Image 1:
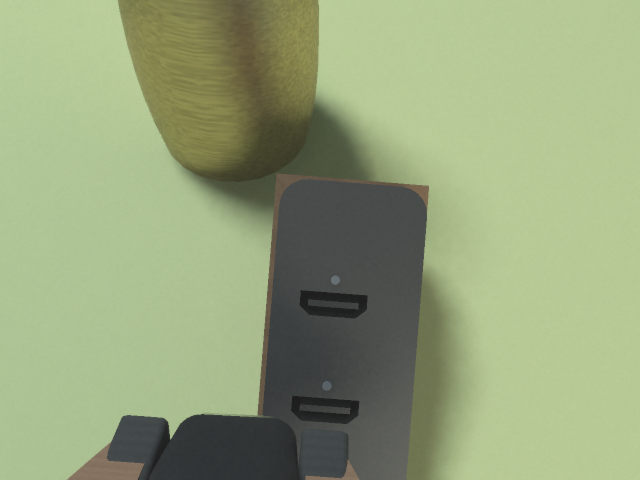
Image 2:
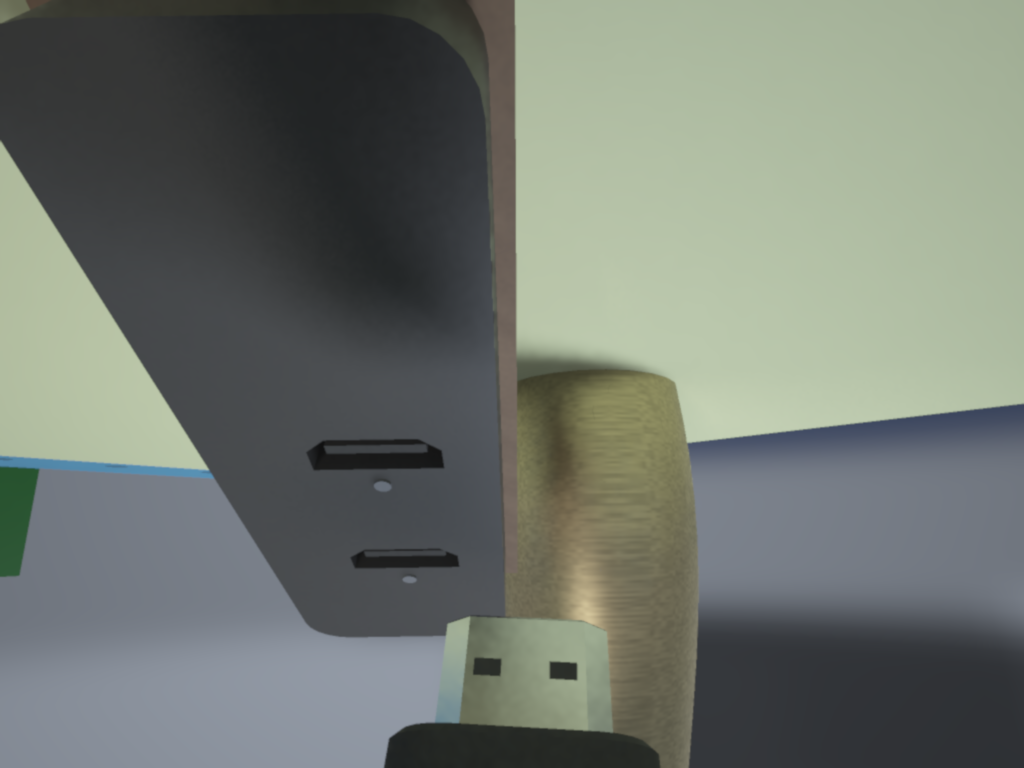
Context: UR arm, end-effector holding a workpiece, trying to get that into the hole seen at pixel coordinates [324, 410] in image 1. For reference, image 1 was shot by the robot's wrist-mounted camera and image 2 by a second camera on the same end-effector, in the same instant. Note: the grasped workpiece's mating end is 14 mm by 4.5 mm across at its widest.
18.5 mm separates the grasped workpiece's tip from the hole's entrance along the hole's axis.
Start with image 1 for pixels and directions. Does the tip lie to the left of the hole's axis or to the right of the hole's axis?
Left
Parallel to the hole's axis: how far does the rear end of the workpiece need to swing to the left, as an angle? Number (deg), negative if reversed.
4
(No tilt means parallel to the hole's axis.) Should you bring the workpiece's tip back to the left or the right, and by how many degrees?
The right, 4°
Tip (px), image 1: (240,426)
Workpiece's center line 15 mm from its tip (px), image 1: (232,455)
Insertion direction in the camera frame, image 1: [-0.01, 0.00, 1.00]
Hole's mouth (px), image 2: (374,454)
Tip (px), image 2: (526,626)
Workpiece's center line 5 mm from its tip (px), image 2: (524,687)
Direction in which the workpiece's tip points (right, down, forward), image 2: [0.05, -0.71, 0.70]
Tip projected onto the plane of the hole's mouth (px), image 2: (521,459)
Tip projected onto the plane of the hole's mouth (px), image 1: (252,399)
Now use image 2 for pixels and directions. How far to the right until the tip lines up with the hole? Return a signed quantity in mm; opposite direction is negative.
-16.1
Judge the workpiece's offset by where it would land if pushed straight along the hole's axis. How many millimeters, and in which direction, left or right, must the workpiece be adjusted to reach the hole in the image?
16.1 mm, left
